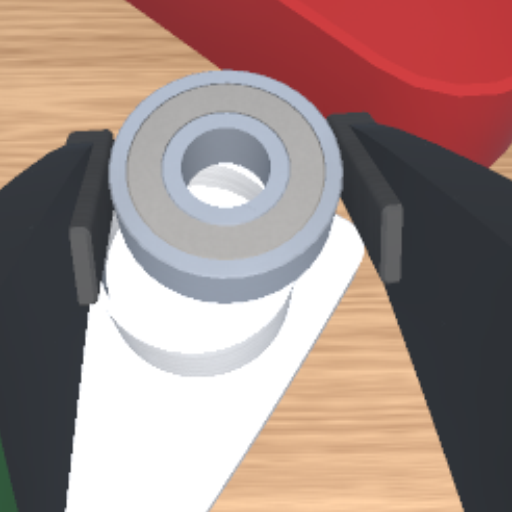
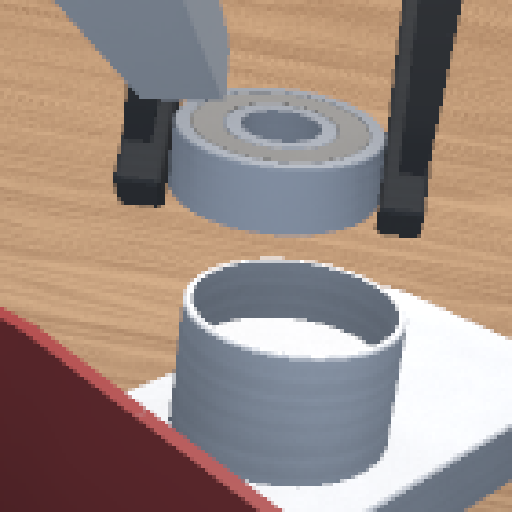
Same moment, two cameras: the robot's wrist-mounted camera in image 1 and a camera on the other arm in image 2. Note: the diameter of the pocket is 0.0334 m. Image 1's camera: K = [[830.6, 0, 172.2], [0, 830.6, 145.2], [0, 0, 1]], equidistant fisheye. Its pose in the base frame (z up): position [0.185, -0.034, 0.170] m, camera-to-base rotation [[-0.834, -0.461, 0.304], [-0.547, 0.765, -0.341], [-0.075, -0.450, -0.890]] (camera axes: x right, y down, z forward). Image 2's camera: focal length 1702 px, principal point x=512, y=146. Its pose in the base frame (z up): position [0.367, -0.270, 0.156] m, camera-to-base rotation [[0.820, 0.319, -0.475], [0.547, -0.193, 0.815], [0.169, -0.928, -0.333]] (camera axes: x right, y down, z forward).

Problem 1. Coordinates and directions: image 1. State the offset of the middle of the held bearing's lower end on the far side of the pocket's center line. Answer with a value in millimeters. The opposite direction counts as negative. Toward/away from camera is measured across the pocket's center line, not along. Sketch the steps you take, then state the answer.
Image 1: lower end at x=225, y=199, pocket at x=193, y=249
Image 2: lower end at x=274, y=188, pocket at x=296, y=305
Let g be the gap along the axis, d the offset away from image 1's camera, and s the offset to the right in image 1
s ≈ 5.9 mm
In image 1 it looks 6.6 mm out along the axis: 0.34 g + 0.94 d - 0.06 s = 6.6
In image 2 it looks 17.5 mm out along the axis: 0.9 g - 0.44 d = 17.5
Solving: g = 19.6 mm, d = 0.3 mm
Final answer: 0.3
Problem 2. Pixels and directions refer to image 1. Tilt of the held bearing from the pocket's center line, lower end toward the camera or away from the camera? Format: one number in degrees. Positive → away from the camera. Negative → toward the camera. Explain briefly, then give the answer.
If it were straight, the held bearing would be seen about 23° from end-on
It's seen about 26° from end-on
Its rear end leans 26 - 23 = 3° away from the camera, so its lower end points toward the camera
Final answer: -3
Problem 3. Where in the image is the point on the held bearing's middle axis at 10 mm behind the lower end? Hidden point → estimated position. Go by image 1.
x=225, y=168
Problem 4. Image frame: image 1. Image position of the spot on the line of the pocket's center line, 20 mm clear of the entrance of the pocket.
x=186, y=204
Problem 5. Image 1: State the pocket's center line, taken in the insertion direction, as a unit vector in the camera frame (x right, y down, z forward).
[0.08, 0.45, 0.89]
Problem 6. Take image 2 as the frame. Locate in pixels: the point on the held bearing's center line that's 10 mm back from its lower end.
x=280, y=130
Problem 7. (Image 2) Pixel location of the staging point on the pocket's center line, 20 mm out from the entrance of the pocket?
x=312, y=191
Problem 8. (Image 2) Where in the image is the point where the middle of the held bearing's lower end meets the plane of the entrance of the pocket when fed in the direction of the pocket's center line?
x=259, y=301
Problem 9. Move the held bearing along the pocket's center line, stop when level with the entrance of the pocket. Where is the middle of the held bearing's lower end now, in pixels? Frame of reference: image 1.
x=227, y=244
